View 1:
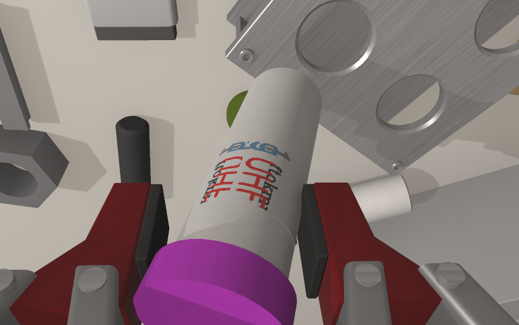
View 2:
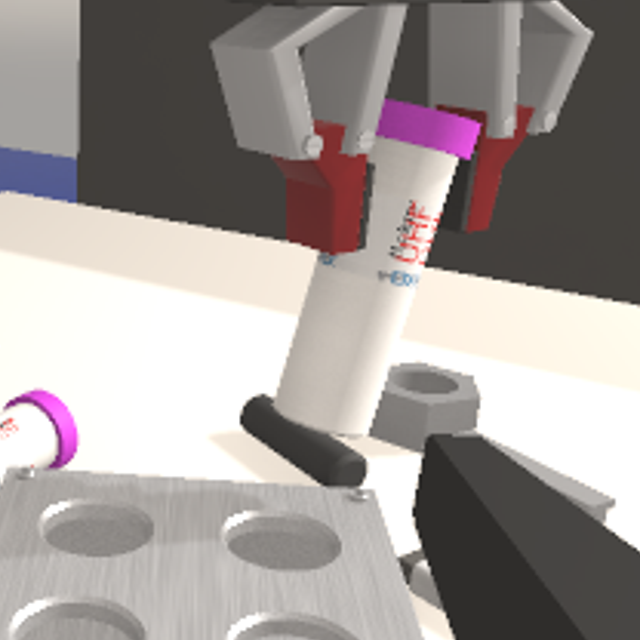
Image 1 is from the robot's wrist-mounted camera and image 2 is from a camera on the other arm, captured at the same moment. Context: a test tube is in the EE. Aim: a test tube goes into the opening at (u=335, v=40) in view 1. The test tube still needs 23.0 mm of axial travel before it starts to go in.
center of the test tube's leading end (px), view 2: (318, 421)
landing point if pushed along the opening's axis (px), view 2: (310, 501)
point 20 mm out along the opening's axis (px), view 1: (347, 67)
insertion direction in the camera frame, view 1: [-0.05, -0.66, 0.75]
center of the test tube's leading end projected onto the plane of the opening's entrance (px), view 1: (279, 67)
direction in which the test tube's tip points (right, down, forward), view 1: [0.22, -0.64, 0.74]
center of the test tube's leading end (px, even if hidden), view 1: (285, 100)
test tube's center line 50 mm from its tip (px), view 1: (248, 210)
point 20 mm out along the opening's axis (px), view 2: (287, 465)

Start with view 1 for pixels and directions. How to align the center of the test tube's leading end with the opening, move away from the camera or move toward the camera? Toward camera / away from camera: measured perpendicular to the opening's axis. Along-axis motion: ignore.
toward

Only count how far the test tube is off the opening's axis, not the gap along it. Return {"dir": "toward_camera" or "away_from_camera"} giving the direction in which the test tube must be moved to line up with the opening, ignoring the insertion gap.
{"dir": "toward_camera"}
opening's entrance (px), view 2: (280, 538)

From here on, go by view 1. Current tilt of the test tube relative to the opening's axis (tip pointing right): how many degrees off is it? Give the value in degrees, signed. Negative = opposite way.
14

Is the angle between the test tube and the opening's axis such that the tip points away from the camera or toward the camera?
away

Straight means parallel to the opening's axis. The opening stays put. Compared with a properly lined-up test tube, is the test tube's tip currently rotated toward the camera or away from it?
The tip is rotated 6° away from the camera.
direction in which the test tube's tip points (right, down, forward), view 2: [-0.24, 0.95, 0.22]
